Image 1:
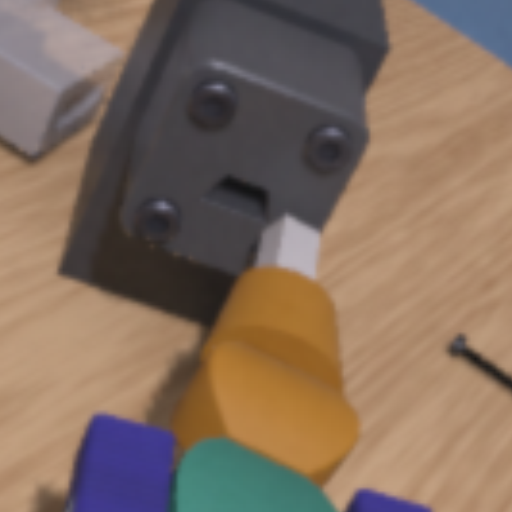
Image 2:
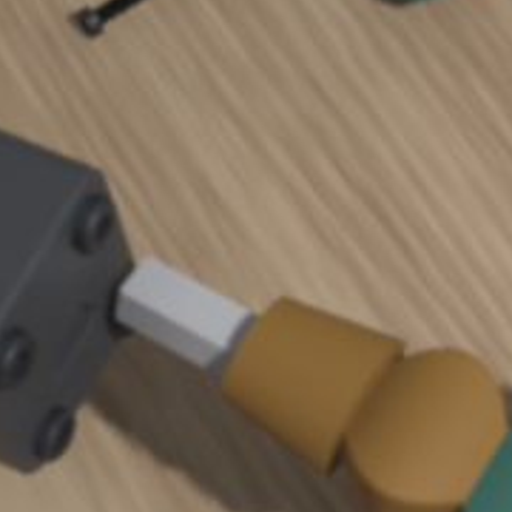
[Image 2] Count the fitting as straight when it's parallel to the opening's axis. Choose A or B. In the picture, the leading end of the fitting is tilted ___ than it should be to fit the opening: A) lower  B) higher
B
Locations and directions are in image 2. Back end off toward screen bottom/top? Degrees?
Toward screen bottom, 6°
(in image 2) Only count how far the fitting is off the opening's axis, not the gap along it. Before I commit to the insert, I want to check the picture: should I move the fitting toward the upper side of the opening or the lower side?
Move it toward the lower side in the picture.
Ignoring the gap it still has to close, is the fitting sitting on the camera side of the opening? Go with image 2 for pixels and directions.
No
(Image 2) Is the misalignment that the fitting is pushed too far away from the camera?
Yes
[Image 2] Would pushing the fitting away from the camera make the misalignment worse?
Yes
